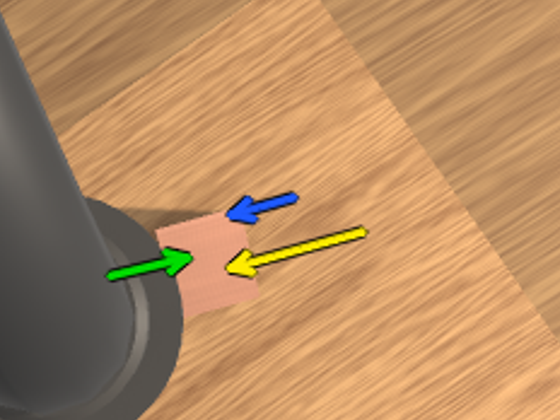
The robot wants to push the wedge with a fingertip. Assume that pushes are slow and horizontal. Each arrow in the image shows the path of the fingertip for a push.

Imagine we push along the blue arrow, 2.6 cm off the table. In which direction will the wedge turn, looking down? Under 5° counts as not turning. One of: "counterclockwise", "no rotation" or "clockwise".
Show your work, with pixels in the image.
The push goes from (293, 197) to (232, 214).
In the image, it goes mostly left.
The center of mass is at (205, 252).
The push's line passes above the center of mass.
Pushing left, above the center of mass, turns it counterclockwise.
Answer: counterclockwise
